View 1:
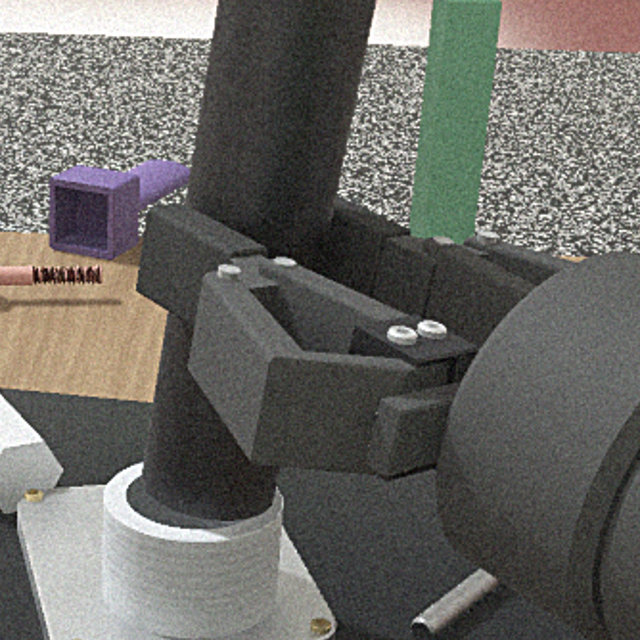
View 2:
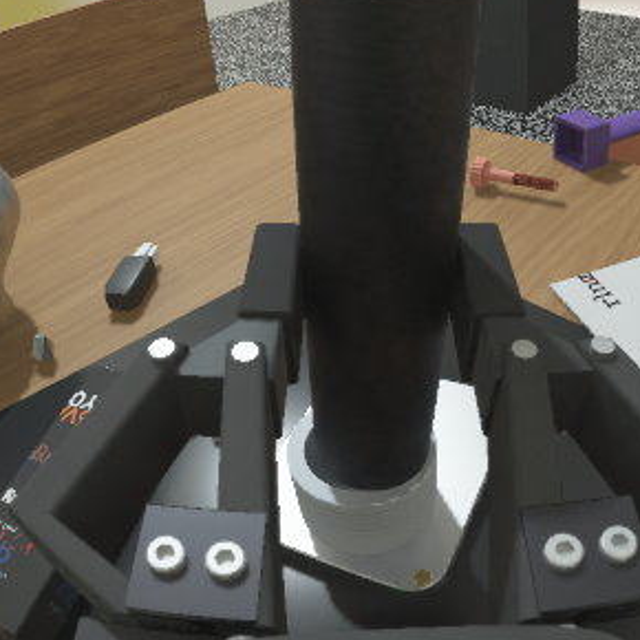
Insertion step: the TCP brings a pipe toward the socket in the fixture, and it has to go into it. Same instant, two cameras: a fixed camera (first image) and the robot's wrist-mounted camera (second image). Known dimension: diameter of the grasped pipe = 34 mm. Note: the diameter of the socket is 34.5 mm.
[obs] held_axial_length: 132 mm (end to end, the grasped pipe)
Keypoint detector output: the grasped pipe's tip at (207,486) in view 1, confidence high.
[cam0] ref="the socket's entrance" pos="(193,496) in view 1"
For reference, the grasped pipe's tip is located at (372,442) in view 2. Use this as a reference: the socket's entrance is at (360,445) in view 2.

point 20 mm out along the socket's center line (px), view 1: (196,424)

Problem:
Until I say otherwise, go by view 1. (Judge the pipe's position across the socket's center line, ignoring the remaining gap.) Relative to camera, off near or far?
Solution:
Far

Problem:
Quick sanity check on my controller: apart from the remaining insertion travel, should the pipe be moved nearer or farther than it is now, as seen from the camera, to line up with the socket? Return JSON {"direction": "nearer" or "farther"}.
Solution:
{"direction": "nearer"}
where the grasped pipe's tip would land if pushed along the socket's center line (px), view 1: (206,494)
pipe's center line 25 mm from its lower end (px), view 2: (374,389)

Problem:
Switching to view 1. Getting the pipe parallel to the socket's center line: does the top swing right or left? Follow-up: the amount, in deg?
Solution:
7° left
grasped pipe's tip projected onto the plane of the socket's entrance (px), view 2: (372,447)

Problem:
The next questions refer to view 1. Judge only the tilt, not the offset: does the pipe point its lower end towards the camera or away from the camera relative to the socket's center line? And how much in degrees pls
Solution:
0°
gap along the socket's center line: 2.2 mm
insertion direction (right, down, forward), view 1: [-0.02, 0.90, 0.43]

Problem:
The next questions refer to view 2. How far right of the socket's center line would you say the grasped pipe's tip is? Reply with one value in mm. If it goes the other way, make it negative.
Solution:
3.4

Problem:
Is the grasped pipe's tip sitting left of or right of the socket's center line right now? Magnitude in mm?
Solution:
3.4 mm right
